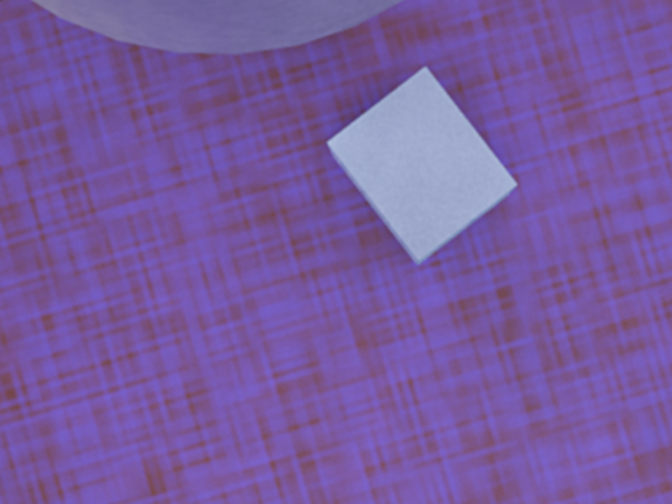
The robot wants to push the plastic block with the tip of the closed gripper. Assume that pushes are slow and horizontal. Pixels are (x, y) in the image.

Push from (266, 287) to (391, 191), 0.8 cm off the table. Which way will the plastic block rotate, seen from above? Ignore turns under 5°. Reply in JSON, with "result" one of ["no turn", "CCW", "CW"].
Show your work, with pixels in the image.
In the image, it goes mostly right.
The center of mass is at (421, 170).
The push's line passes through the center of mass.
Pushing right, through the center of mass, slides it with almost no turn.
Answer: {"result": "no turn"}
